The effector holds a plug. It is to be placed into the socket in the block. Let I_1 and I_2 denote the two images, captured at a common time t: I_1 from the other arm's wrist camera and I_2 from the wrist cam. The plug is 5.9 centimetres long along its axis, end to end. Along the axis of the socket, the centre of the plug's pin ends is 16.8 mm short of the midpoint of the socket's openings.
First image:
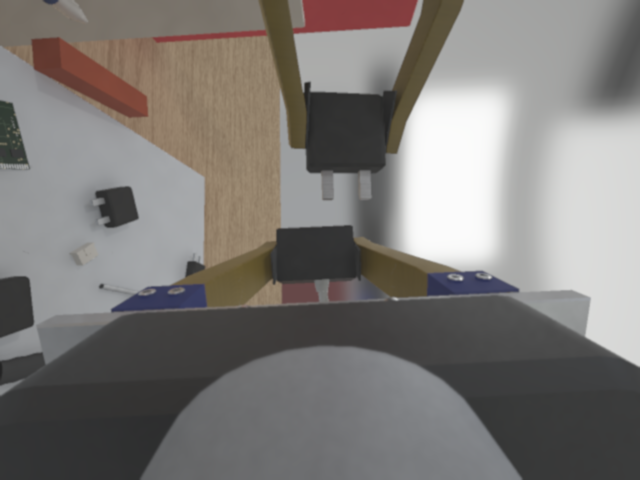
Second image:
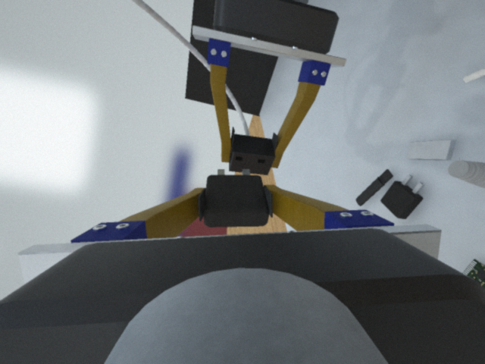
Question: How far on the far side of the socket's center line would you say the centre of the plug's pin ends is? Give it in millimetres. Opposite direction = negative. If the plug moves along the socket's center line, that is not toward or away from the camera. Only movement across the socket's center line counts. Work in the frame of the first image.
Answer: 1
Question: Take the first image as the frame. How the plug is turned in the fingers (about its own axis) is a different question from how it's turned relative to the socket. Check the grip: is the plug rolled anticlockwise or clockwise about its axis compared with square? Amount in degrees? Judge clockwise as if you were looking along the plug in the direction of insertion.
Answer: clockwise, 3.9°
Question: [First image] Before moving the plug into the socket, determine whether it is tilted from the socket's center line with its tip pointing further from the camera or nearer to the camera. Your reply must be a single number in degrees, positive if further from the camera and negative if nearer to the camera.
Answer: 10.9
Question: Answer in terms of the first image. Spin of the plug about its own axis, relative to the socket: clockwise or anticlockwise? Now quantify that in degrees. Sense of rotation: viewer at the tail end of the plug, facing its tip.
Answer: anticlockwise, 7.4°
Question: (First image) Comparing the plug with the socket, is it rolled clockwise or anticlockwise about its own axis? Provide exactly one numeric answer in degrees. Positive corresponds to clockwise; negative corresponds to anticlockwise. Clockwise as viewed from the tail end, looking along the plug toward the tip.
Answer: -7.4
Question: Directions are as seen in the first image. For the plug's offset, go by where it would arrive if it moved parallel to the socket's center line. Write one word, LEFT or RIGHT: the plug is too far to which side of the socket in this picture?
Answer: RIGHT
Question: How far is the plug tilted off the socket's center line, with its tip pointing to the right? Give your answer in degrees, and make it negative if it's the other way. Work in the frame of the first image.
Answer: -1.3
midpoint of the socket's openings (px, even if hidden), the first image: (319, 229)
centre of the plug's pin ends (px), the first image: (346, 199)
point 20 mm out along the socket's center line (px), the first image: (317, 195)
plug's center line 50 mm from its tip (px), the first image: (343, 114)
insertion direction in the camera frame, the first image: [0.05, 0.98, -0.21]
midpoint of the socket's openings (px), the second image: (250, 159)
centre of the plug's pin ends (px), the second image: (233, 170)
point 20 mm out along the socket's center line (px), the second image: (251, 175)
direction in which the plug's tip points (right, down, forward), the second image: [-0.07, -0.62, 0.78]
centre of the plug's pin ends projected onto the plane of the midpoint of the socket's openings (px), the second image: (233, 157)
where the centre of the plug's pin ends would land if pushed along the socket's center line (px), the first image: (348, 227)
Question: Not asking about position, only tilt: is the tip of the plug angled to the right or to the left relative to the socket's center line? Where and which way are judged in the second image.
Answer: left
